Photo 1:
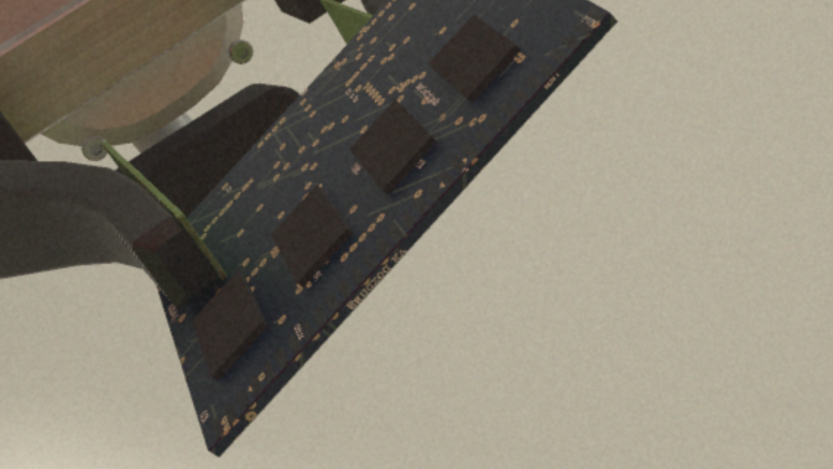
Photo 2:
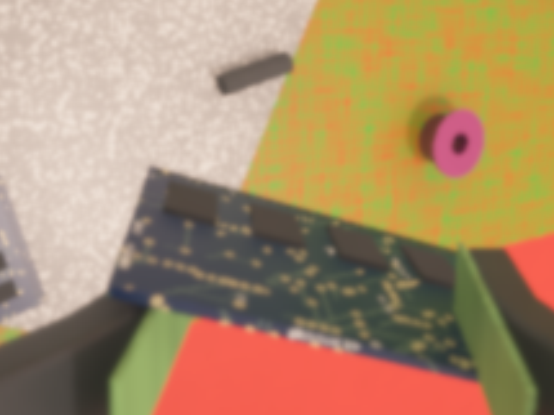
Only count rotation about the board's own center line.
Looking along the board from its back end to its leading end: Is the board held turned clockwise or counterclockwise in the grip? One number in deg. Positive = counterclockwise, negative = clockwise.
-17.0
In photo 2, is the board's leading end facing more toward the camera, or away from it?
Away
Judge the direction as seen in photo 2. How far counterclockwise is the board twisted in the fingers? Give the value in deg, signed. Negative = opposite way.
-17.0
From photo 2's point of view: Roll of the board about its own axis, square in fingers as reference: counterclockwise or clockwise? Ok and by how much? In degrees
Clockwise, 17.0°
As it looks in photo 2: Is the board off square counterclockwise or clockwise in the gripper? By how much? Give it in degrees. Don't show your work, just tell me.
Clockwise, 17.0°
